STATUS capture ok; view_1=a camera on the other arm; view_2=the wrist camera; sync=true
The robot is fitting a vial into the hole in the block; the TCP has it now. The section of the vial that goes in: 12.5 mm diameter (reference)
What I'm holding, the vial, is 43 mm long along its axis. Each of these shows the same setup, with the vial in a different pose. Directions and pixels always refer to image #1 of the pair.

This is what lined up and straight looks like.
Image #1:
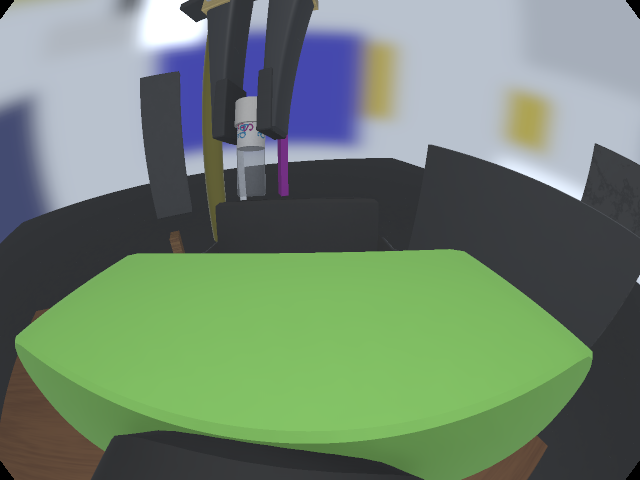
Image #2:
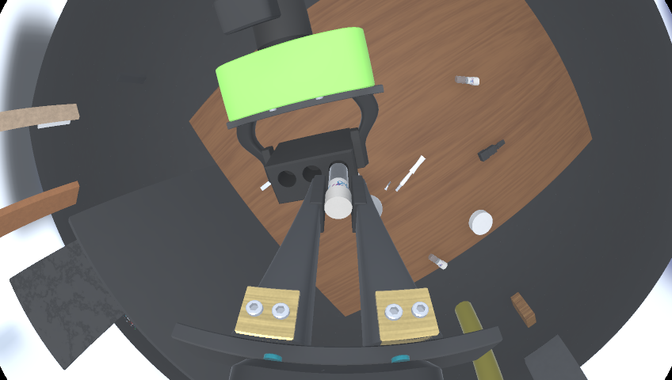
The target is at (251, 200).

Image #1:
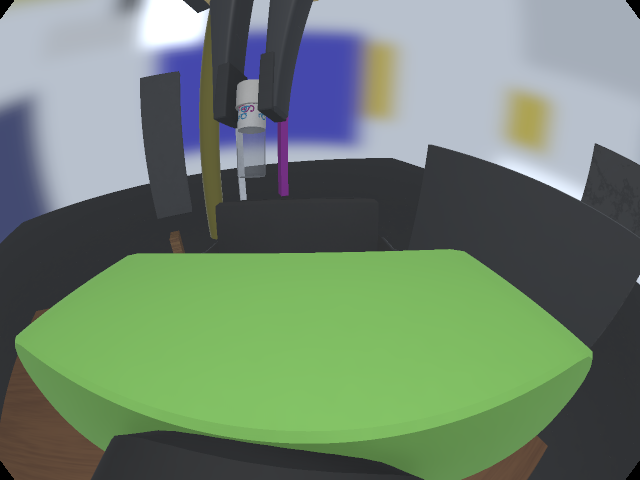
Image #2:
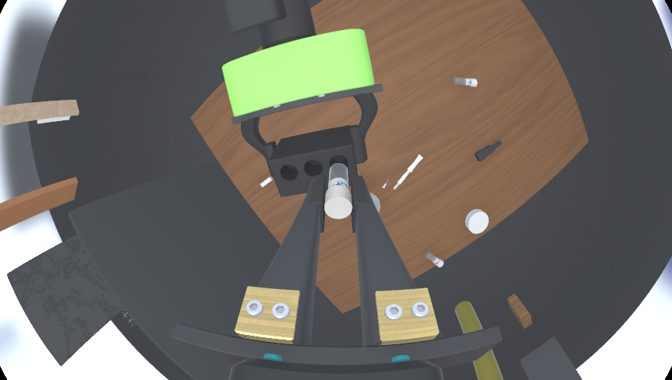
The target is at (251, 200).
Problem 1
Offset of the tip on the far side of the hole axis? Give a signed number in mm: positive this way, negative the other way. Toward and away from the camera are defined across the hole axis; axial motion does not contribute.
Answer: -0.1

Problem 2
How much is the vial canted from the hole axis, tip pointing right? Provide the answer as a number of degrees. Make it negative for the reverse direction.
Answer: 0

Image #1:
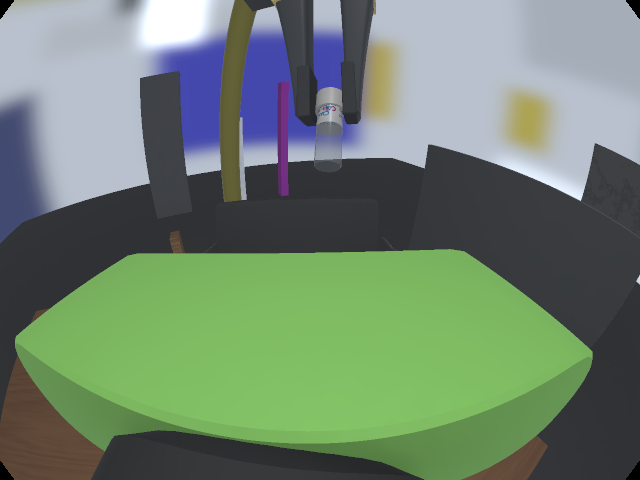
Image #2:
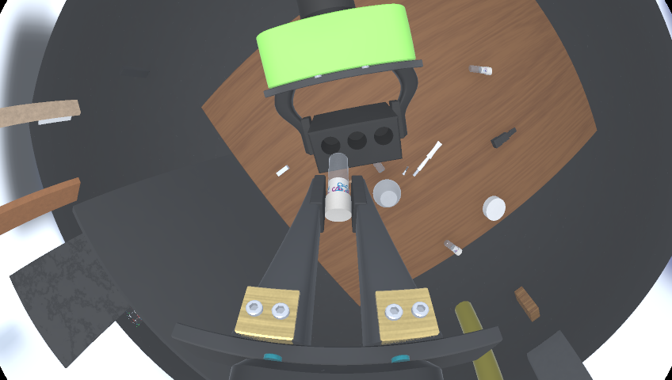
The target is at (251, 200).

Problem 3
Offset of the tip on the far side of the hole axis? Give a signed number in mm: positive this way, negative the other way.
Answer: +1.1

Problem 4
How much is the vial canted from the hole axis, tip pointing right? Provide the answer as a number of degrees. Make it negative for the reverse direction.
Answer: -6
